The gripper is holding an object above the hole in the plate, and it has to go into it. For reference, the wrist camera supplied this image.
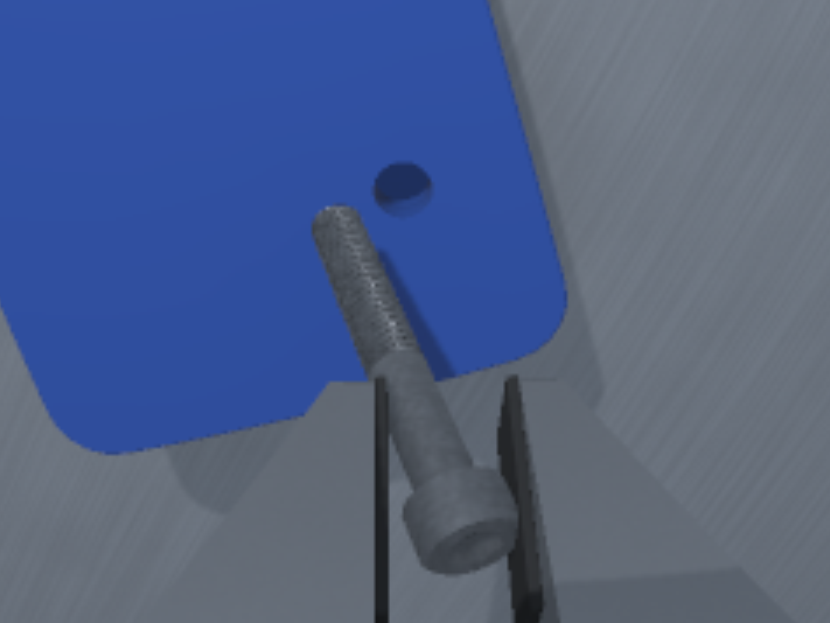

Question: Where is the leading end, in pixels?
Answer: (335, 224)
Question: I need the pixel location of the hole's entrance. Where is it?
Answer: (402, 190)
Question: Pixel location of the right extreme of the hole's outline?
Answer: (432, 190)
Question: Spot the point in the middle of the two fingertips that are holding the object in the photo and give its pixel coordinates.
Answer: (444, 407)
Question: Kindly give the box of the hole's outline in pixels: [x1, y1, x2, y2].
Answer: [373, 162, 432, 217]
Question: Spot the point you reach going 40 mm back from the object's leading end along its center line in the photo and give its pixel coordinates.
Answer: (456, 505)
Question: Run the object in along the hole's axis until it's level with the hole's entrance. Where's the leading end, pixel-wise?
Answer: (338, 199)
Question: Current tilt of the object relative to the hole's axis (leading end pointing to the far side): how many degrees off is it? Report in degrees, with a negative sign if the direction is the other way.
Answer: -19.2
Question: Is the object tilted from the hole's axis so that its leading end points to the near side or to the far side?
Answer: Near side
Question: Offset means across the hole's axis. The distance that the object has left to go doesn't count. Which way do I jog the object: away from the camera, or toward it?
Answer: toward
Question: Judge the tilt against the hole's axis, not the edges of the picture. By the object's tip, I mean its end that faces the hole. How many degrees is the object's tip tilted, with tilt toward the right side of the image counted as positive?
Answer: -16.8°
